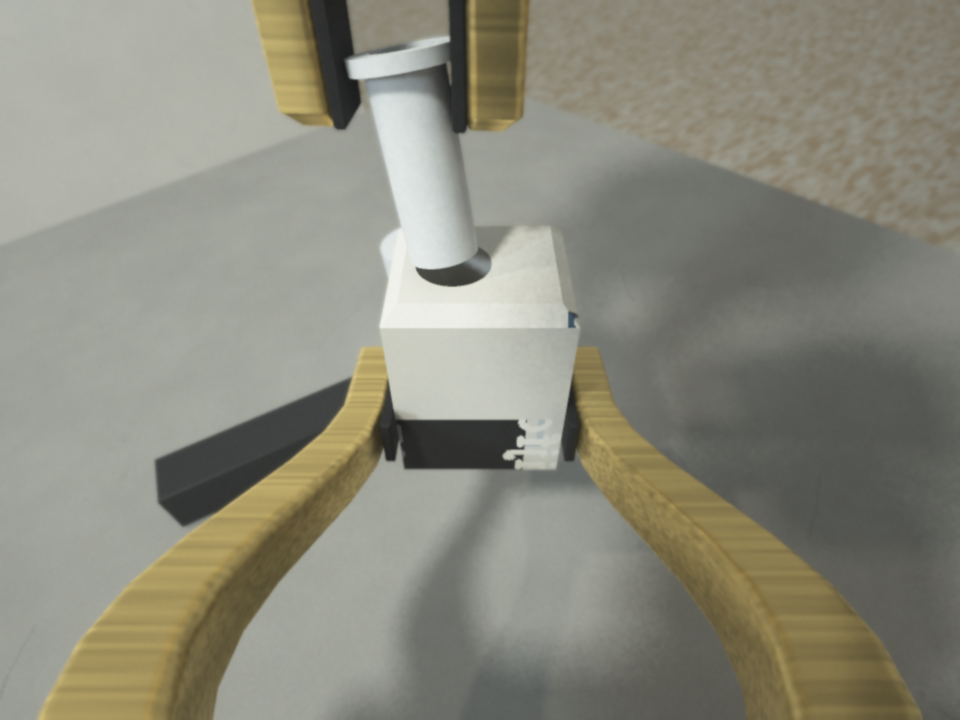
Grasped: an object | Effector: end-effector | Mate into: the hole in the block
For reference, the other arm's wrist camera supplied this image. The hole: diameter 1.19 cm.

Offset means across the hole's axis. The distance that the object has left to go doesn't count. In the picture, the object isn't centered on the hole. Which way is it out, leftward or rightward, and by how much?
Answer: Leftward, 1 mm
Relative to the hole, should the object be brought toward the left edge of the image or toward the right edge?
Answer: It should be brought toward the right edge.
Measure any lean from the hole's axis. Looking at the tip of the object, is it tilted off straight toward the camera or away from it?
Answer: Toward
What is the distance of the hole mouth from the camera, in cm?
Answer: 8.7 cm
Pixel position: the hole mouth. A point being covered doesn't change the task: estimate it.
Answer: (453, 263)
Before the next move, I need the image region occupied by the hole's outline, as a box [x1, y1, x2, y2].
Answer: [415, 242, 491, 286]
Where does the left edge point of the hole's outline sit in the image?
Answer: (415, 264)
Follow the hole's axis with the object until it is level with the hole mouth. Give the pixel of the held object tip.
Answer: (444, 265)
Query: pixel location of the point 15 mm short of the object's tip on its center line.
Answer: (422, 151)
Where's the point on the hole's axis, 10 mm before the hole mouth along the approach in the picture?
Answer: (451, 204)
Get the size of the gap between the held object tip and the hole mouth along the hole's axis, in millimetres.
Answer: 2
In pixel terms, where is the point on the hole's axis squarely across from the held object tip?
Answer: (453, 251)
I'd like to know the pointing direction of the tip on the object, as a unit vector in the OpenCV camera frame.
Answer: [0.16, 0.81, 0.56]
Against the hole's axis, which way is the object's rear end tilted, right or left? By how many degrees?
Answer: 8.2° left
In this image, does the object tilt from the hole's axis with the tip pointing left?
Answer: No
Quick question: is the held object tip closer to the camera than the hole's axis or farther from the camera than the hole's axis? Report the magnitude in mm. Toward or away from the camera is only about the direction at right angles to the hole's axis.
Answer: 0 mm
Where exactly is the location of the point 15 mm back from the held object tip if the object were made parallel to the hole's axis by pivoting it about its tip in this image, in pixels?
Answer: (438, 157)
